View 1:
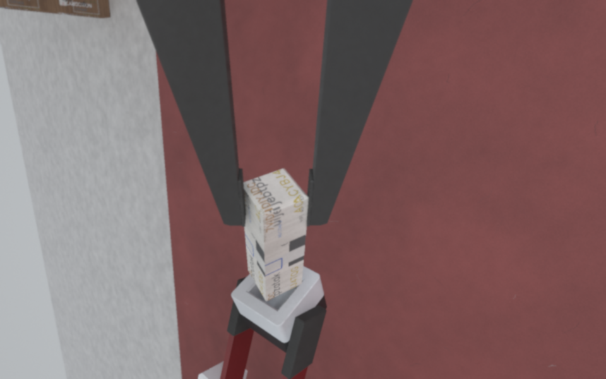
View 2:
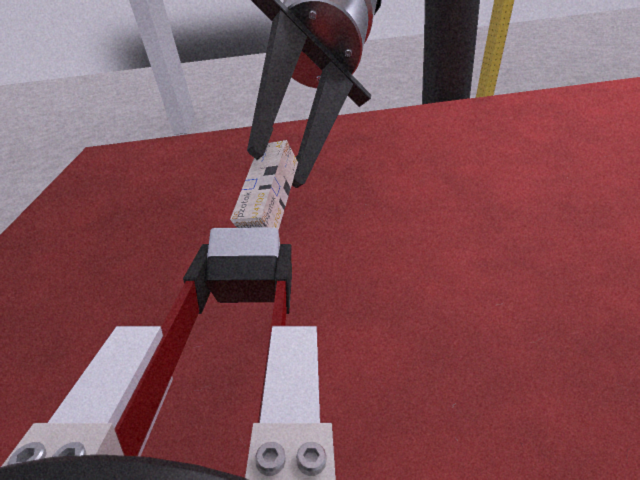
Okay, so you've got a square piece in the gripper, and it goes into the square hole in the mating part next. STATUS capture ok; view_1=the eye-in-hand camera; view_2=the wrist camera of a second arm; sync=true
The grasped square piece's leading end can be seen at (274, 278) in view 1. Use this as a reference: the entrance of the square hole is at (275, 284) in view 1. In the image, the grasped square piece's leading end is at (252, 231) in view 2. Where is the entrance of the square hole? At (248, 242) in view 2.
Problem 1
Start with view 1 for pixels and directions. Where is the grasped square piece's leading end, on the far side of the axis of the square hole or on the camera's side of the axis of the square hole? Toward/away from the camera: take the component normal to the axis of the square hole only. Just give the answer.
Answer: Camera's side
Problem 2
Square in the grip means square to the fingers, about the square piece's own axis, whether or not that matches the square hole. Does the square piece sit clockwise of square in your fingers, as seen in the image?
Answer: No
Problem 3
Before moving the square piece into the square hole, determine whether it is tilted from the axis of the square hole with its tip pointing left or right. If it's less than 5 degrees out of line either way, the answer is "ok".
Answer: Left
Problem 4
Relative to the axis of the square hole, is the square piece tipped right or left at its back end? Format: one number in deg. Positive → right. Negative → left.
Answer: 11
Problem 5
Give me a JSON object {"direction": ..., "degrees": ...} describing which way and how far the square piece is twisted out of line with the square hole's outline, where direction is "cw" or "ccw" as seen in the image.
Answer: {"direction": "cw", "degrees": 22}
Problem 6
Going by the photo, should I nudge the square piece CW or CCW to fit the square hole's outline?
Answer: Nudge it 22° CCW.
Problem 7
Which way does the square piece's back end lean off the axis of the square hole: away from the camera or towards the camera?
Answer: Towards
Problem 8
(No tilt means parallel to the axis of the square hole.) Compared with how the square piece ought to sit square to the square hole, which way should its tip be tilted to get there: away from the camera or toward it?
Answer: Toward it
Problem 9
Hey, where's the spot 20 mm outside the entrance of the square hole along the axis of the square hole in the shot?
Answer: (264, 255)
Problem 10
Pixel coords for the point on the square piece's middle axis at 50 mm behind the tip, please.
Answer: (274, 195)
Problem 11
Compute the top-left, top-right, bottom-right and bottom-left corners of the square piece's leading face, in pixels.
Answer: (252, 273), (281, 259), (297, 284), (267, 299)
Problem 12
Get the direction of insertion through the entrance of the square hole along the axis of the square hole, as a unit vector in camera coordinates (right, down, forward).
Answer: [0.17, 0.75, 0.64]
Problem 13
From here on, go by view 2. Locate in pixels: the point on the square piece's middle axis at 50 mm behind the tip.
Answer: (278, 156)
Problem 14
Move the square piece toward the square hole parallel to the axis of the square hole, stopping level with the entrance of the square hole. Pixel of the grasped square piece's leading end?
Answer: (252, 242)
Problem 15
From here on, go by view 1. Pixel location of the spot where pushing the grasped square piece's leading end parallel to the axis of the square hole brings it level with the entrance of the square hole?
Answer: (277, 287)
